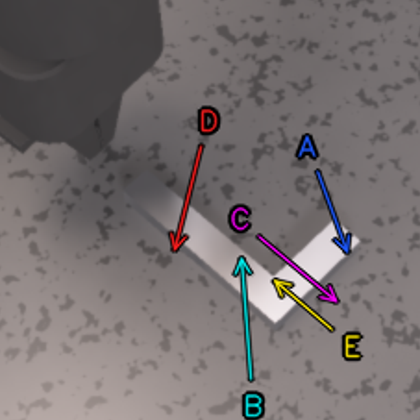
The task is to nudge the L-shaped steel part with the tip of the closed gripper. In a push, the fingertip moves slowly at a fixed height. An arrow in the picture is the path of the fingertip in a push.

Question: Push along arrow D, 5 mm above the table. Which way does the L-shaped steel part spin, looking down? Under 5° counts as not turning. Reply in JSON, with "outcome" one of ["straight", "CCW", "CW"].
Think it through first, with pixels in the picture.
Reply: The push goes from (201, 146) to (174, 249).
In the picture, it goes mostly down.
The center of mass is at (240, 252).
The push's line passes left of the center of mass.
Pushing down, left of the center of mass, turns it counterclockwise.
Answer: {"outcome": "CCW"}
